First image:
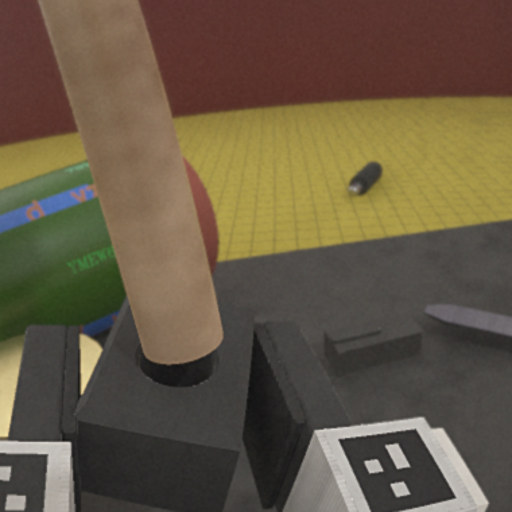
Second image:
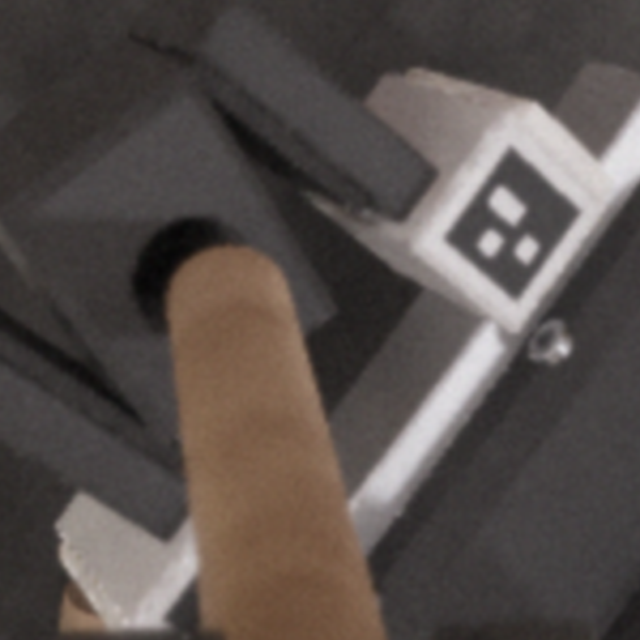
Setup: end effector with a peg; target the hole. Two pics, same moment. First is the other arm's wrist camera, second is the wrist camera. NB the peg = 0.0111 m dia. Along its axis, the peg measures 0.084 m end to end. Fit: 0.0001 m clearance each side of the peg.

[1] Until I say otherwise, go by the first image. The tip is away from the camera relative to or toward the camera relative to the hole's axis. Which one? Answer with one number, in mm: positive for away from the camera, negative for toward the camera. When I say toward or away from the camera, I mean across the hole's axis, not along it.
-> -2.0
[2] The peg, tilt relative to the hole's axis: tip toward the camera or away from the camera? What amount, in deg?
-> toward, 10°
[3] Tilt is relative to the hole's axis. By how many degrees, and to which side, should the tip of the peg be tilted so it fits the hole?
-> 17° to the left
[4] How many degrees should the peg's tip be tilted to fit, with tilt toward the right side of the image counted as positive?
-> -17°
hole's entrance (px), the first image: [177, 357]
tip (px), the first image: [183, 341]
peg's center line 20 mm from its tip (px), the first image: [146, 199]
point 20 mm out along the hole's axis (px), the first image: [187, 233]
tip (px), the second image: [228, 302]
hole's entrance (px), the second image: [191, 276]
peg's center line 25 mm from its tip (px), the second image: [253, 427]
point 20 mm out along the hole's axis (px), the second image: [284, 349]
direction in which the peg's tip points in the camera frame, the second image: [-0.02, -0.48, 0.88]
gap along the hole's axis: 4.7 mm
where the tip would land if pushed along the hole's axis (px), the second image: [208, 287]
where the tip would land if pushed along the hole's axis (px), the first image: [180, 367]
